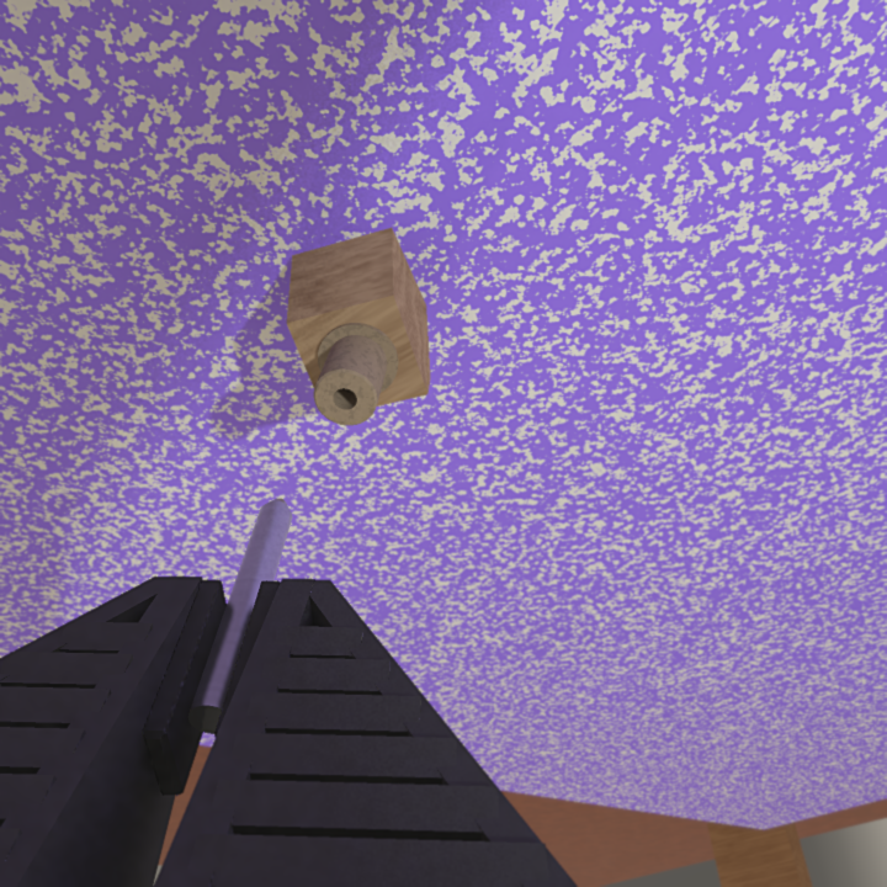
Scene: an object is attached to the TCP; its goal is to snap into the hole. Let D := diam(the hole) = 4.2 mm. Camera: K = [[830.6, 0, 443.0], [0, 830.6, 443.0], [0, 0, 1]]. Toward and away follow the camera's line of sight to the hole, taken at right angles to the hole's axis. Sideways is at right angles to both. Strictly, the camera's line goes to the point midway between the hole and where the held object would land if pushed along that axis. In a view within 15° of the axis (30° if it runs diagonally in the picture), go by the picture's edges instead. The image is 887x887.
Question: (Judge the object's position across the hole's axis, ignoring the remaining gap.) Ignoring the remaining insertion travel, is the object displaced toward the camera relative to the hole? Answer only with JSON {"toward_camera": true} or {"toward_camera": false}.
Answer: {"toward_camera": true}
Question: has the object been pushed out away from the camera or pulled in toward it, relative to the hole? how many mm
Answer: pulled in toward the camera, 8.8 mm
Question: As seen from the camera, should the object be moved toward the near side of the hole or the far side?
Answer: far
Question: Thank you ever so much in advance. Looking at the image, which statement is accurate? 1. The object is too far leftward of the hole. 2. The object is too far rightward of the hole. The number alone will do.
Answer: 1
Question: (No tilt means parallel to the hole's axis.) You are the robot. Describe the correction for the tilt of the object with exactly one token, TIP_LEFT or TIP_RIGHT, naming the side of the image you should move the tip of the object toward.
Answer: TIP_RIGHT
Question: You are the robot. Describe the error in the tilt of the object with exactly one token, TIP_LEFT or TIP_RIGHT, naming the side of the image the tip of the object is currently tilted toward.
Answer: TIP_LEFT
